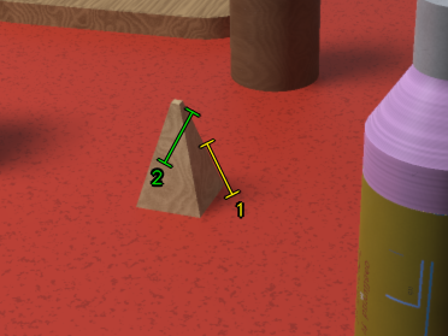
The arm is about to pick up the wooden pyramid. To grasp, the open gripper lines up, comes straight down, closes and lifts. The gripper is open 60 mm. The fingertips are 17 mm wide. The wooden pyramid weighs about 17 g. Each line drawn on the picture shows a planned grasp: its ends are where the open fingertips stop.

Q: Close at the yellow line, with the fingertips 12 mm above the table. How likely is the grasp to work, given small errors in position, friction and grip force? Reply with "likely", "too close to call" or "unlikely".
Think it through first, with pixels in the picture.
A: Open fingertips: (207, 143) and (232, 194)
Way in: clear.
The fingers overlap it by 18 mm from their tips.
They meet a corner or a slope.
That's too steep for friction to hold.
Answer: unlikely
